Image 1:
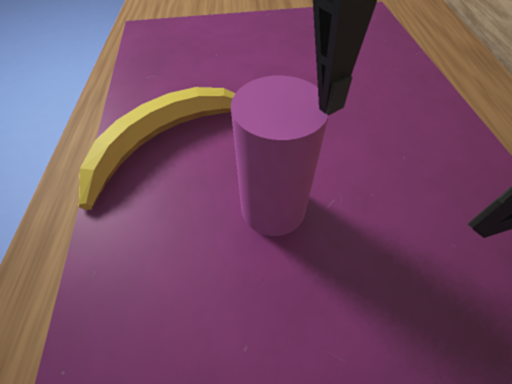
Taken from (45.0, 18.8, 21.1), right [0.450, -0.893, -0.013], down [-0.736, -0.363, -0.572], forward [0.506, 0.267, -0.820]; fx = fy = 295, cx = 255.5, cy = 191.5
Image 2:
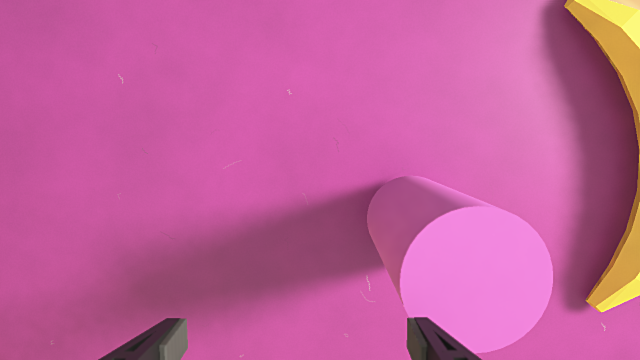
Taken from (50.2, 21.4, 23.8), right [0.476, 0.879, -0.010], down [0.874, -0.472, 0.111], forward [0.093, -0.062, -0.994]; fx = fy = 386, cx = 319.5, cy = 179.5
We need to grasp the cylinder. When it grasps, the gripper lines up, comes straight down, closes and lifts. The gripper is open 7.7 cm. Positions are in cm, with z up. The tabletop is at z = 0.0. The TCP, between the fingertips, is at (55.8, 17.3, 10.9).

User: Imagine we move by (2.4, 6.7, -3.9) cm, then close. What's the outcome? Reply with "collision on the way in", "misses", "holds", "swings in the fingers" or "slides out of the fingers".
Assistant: holds
